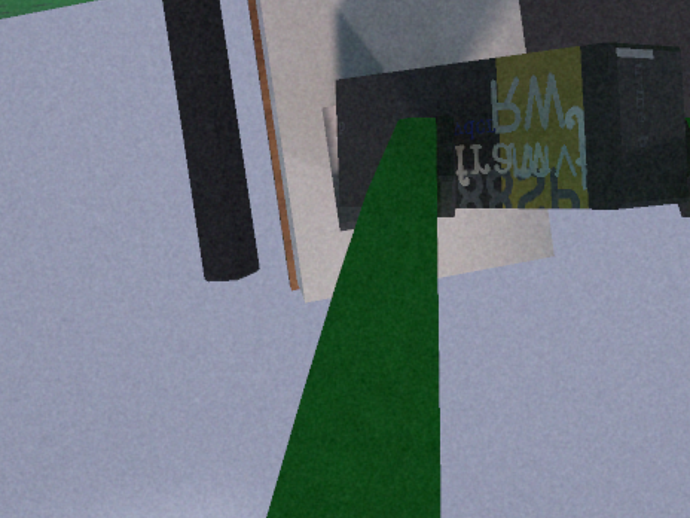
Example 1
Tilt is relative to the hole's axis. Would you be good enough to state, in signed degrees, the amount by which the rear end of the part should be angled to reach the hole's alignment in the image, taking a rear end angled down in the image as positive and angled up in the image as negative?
+5°
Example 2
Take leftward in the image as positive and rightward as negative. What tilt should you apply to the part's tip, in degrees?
-31°
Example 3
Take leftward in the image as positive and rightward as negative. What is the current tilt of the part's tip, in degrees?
31°
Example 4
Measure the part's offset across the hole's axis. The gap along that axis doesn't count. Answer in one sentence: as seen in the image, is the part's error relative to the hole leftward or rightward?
Its error is leftward.
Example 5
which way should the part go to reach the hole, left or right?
right
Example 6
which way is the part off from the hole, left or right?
left
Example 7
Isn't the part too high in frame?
Yes
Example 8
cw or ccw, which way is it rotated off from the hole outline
cw
